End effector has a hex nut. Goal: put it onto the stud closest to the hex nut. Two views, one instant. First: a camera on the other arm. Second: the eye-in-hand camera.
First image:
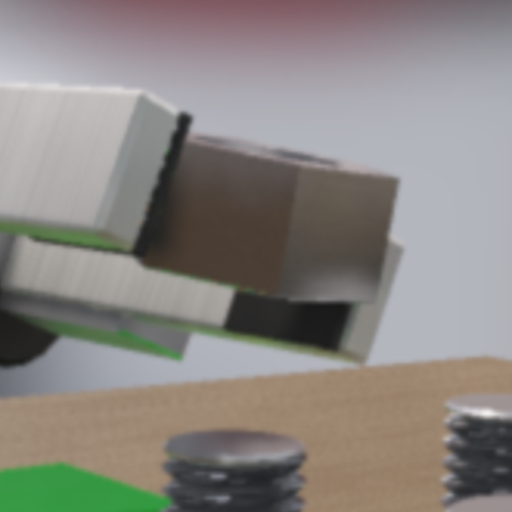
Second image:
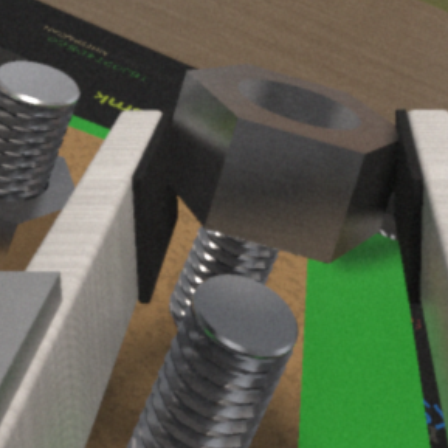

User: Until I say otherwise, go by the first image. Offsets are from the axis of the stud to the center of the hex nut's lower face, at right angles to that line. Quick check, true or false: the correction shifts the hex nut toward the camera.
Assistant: True

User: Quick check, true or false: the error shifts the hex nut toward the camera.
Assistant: False

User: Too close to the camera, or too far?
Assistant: Too far.

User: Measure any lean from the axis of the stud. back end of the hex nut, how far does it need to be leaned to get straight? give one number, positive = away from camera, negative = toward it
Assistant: +2°

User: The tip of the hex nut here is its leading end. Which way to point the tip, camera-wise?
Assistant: Toward the camera.

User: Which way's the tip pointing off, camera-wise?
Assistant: Away from the camera.

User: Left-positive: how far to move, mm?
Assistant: 1.4 mm

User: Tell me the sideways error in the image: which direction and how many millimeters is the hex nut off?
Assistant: Right, 1.4 mm

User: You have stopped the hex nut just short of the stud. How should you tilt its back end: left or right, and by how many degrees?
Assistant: Left, 9°
